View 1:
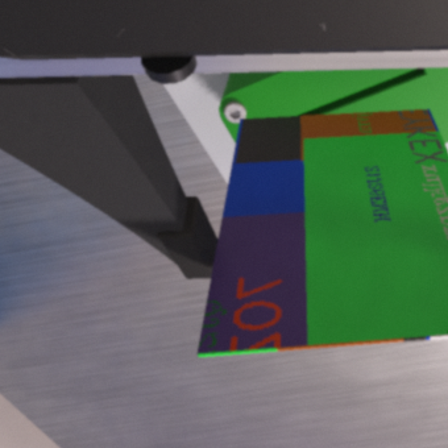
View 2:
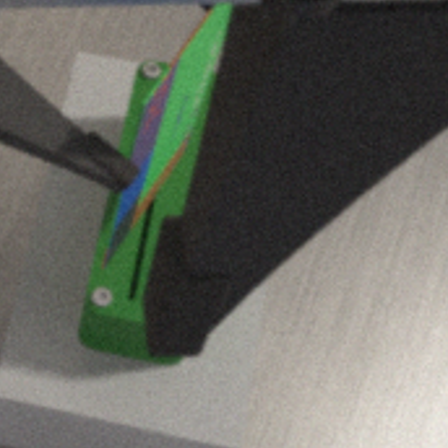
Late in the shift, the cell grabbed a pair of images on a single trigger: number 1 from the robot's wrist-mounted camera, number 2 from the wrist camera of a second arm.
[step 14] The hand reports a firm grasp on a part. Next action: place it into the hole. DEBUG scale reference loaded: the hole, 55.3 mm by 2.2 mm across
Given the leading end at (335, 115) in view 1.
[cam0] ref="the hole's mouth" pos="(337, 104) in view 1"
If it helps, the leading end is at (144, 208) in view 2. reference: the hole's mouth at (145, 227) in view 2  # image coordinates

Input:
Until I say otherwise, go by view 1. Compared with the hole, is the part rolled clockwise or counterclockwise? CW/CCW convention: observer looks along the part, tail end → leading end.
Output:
Clockwise

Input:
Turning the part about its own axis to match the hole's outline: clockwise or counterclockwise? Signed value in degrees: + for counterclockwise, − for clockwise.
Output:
20

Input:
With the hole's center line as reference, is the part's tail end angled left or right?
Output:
Right

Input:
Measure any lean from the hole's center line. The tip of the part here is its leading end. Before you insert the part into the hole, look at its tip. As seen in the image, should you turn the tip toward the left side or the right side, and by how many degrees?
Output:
The right side, 2 degrees

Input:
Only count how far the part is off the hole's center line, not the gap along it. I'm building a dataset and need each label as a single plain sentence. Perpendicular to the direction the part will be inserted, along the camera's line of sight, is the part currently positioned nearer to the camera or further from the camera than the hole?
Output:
It is positioned nearer to the camera.

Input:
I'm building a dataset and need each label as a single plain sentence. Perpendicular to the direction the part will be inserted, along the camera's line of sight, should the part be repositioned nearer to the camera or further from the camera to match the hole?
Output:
It should be repositioned further from the camera.

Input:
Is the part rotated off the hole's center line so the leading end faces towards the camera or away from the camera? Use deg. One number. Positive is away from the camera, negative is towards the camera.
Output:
1

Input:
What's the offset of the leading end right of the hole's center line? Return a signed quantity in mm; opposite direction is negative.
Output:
-1
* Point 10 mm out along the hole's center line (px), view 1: (338, 118)
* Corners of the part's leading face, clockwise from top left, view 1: (245, 118), (424, 108), (424, 111), (245, 121)
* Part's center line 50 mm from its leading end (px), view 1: (348, 216)
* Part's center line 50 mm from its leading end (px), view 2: (171, 117)
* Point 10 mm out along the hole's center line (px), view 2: (150, 213)
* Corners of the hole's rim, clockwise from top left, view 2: (156, 159), (162, 161), (134, 299), (127, 298)
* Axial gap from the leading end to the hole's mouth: 12 mm
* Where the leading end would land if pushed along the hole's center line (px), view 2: (138, 225)
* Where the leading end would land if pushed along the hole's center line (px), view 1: (334, 96)

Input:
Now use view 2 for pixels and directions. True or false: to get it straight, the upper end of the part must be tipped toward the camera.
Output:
True

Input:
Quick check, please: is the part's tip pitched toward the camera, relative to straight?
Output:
Yes
